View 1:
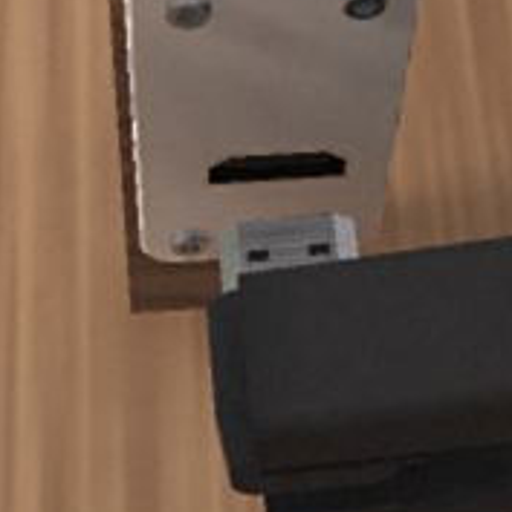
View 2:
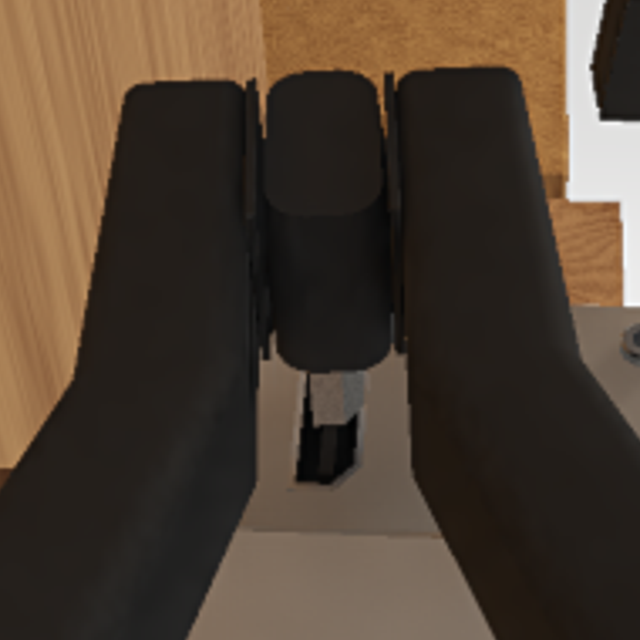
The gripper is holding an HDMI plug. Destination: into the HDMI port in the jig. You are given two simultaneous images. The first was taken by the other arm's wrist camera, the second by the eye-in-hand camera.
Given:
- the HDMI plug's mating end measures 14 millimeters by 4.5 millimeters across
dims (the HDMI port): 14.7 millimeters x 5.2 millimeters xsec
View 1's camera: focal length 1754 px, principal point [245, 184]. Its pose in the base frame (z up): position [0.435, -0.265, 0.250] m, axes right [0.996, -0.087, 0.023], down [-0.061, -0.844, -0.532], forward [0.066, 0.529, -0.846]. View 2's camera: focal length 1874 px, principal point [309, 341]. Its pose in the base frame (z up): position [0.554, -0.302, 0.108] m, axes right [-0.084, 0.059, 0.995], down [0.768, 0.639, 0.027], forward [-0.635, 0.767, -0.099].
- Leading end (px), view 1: [285, 227]
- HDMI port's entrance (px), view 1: [277, 167]
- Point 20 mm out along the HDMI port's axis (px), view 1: [296, 334]
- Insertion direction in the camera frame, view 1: [-0.09, -0.84, 0.53]
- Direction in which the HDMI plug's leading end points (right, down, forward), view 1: [-0.09, -0.84, 0.53]
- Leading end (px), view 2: [338, 362]
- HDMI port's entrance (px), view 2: [330, 419]
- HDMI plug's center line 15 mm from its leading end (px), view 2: [330, 247]
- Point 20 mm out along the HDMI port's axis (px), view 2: [318, 273]
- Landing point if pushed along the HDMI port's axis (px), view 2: [343, 419]
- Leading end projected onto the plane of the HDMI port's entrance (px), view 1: [277, 161]
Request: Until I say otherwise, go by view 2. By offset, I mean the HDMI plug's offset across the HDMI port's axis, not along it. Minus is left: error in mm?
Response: 1 mm
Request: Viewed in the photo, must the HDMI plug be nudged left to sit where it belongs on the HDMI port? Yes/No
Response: Yes
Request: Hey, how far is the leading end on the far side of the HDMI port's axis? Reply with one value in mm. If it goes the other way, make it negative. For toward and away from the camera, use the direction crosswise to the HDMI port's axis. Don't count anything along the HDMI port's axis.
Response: 0
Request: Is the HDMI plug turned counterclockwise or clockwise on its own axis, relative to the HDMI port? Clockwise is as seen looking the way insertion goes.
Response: Counterclockwise
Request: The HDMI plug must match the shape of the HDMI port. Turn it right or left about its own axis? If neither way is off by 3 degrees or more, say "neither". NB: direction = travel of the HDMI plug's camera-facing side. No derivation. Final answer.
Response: Left
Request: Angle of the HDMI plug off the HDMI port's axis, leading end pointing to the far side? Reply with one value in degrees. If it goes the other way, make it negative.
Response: 0.0
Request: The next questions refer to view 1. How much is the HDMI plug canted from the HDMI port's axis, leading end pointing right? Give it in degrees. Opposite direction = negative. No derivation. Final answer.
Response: 0.0
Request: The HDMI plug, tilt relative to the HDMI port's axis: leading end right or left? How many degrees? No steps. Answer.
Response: 0.0 degrees
